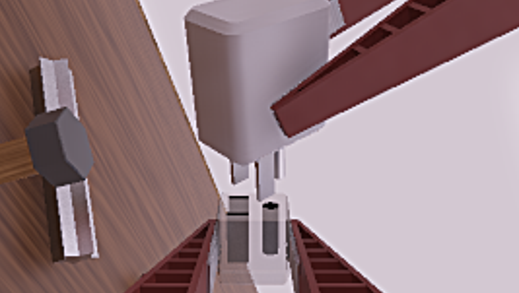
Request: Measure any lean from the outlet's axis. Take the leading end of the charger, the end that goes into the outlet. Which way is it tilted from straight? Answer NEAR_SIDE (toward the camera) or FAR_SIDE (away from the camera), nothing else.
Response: FAR_SIDE
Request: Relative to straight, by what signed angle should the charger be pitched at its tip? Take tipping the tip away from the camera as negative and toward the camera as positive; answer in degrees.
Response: +11°
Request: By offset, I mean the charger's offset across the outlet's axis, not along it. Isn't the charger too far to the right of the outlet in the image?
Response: Yes
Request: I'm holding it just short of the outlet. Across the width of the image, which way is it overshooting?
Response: To the right.
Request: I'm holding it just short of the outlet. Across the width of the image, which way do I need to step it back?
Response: To the left.
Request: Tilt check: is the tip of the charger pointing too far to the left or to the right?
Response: right
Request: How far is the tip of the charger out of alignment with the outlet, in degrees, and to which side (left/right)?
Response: 2 degrees, right
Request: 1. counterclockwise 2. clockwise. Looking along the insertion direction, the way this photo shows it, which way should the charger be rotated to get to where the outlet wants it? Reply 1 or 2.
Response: 2
